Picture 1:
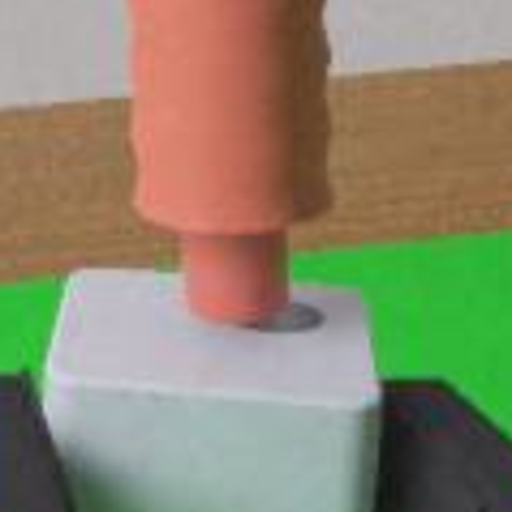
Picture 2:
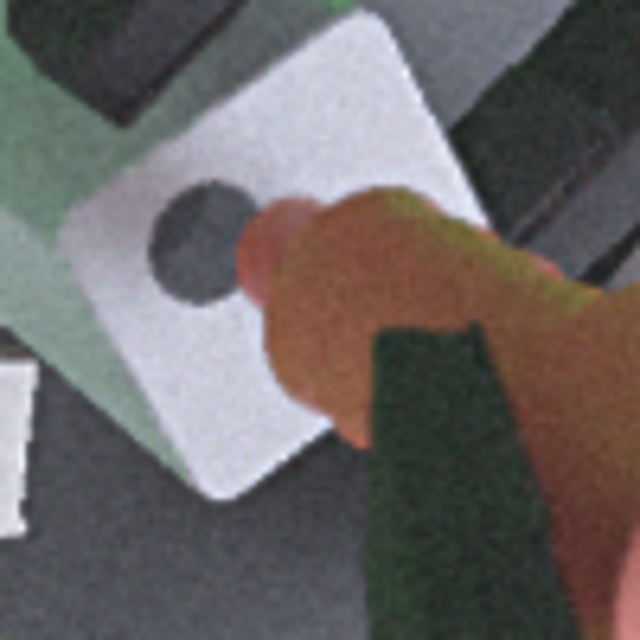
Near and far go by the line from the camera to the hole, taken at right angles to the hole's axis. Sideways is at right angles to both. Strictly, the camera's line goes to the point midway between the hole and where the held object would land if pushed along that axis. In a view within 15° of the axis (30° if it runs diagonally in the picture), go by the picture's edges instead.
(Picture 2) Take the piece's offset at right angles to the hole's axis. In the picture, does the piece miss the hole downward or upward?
It misses upward in the picture.

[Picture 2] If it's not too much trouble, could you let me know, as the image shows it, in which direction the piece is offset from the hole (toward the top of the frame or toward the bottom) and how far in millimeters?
Toward the top of the frame, 2 mm

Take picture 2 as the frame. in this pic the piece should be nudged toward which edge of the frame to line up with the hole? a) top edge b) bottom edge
b

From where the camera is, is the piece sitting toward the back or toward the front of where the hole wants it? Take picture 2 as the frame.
back

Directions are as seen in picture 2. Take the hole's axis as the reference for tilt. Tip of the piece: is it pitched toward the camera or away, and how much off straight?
Toward, 6°
